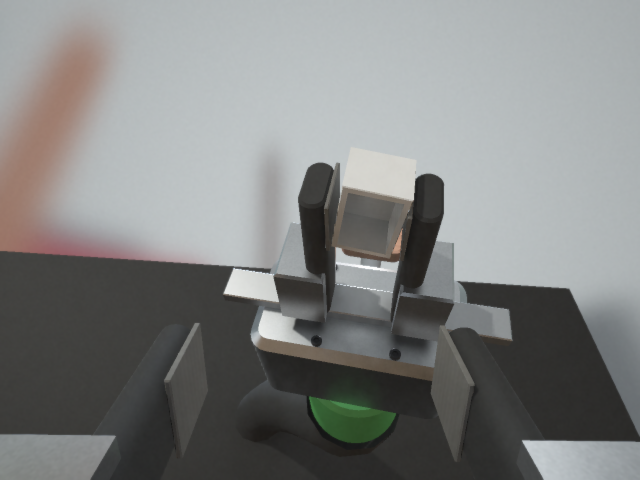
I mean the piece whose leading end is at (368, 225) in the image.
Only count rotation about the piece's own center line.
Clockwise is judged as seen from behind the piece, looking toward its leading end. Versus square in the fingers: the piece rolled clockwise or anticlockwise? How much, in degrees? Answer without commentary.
8° anticlockwise
